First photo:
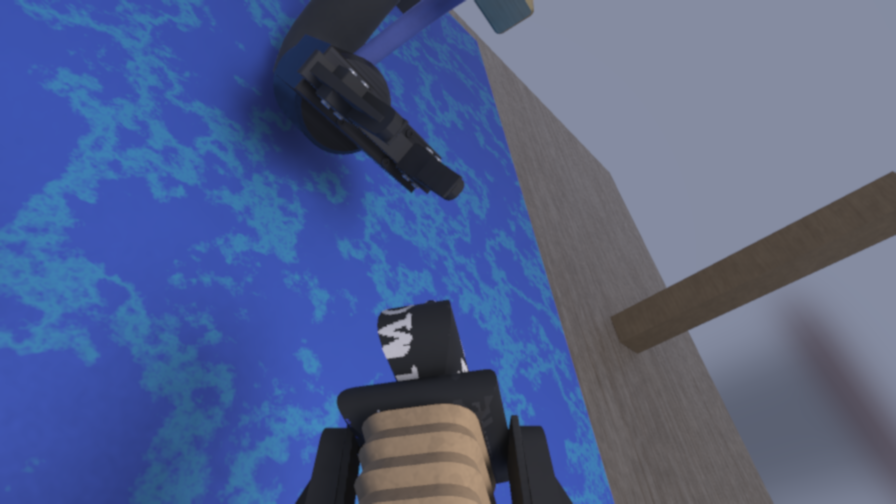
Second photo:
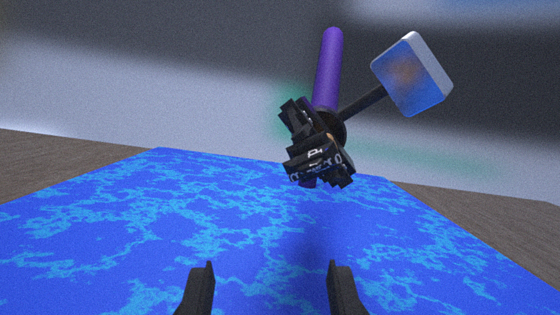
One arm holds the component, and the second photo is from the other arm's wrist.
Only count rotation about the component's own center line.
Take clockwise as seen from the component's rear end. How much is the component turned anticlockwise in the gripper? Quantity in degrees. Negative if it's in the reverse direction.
12
